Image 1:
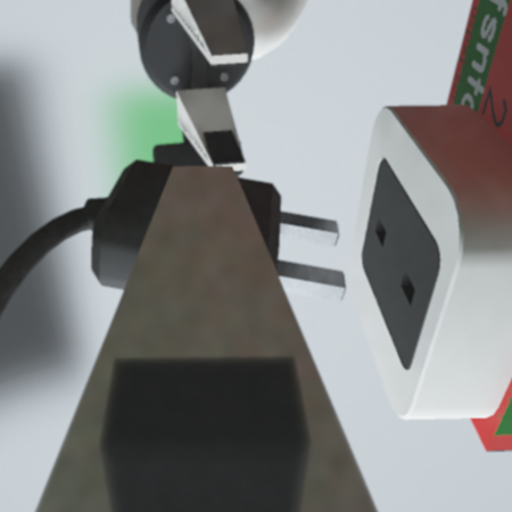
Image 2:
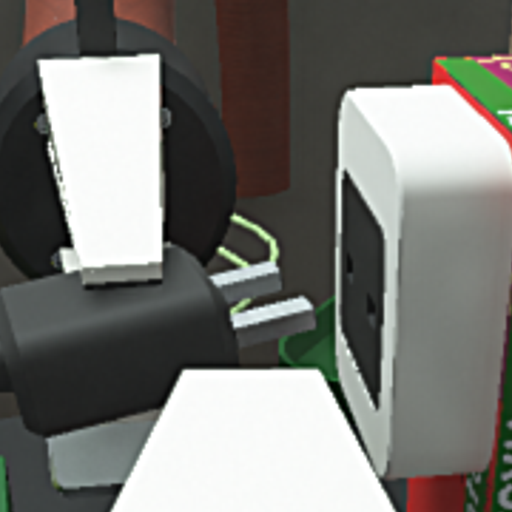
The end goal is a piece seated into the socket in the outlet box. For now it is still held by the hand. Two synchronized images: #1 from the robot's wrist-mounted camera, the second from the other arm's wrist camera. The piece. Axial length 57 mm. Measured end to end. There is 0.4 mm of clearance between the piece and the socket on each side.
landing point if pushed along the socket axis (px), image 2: x=360, y=288
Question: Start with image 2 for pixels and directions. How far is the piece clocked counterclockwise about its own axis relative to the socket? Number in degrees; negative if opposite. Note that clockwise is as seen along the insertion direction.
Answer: 2
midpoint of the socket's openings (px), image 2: x=360, y=288
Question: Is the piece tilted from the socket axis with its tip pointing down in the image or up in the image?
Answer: up
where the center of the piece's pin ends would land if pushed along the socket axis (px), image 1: x=393, y=257
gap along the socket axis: 12.8 mm
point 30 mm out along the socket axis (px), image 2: x=205, y=298
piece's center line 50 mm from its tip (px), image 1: x=136, y=221
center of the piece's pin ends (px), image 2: x=294, y=292
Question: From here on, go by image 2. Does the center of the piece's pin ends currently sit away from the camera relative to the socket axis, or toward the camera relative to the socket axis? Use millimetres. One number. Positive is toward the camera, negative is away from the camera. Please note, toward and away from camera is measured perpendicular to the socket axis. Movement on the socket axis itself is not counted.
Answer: 0.1
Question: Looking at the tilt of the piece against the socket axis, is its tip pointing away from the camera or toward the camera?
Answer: away
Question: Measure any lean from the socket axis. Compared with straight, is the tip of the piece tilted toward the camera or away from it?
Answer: The tip is tilted 6° away from the camera.
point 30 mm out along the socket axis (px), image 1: x=268, y=260
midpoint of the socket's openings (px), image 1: x=393, y=257
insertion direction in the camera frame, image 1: [1.00, -0.02, 0.01]
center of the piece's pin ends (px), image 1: x=340, y=258
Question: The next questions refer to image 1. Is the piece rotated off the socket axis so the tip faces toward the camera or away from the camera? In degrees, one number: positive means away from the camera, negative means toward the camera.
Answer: -3
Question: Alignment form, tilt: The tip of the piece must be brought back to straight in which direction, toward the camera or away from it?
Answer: The tip must be brought back 3° away from the camera.
